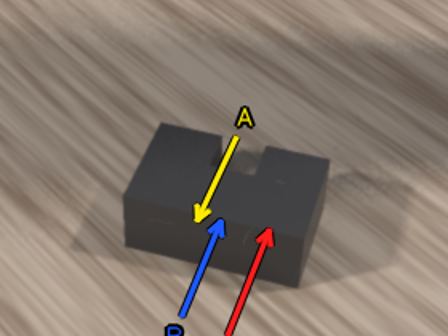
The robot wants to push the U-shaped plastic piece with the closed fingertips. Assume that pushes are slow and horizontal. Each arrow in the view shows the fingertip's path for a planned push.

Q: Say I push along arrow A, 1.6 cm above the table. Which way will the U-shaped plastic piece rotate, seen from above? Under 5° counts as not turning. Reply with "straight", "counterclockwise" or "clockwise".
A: counterclockwise
